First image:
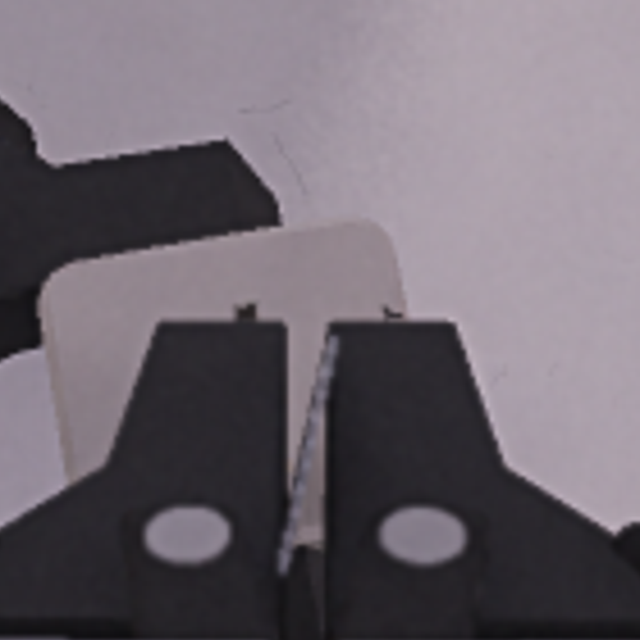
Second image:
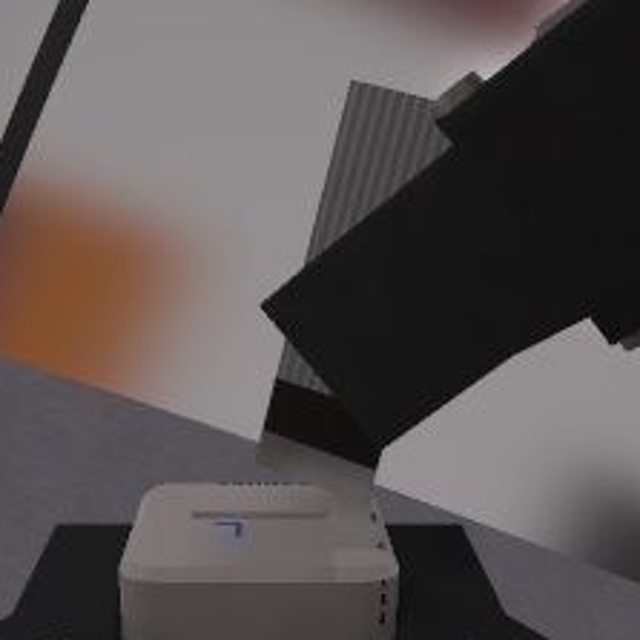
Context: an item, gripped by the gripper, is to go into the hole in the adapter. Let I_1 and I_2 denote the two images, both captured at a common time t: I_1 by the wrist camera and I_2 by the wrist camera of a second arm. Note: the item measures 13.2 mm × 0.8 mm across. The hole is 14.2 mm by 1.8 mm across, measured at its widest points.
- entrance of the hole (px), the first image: (260, 387)
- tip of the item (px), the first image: (307, 435)
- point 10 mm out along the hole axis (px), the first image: (260, 355)
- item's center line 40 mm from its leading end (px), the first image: (308, 452)
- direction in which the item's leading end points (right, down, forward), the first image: [-0.03, -0.03, 1.00]
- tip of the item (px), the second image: (310, 483)
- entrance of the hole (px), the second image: (261, 514)
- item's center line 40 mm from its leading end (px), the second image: (407, 116)
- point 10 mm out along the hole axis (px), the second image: (261, 422)
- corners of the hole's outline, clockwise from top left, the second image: (195, 512), (328, 512), (329, 517), (194, 517)
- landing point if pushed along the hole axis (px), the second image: (309, 506)
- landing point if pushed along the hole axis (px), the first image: (306, 442)

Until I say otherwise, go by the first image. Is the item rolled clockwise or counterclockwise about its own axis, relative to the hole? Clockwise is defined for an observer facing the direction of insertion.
clockwise

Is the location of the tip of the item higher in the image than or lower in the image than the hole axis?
lower

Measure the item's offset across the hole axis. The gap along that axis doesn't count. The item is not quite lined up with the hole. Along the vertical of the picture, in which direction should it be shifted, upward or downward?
Upward

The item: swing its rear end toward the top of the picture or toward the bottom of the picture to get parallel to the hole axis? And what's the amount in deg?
up, 14°

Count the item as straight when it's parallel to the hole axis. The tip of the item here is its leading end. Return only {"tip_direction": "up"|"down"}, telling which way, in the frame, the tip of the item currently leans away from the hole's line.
{"tip_direction": "up"}

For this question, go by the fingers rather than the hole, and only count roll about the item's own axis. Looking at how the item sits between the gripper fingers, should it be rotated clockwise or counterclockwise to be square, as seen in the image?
Counterclockwise

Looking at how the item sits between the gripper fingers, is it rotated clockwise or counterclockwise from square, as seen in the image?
Clockwise

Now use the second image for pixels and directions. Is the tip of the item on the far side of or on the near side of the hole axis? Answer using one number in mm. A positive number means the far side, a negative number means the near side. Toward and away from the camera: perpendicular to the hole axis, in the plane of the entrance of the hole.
2.9
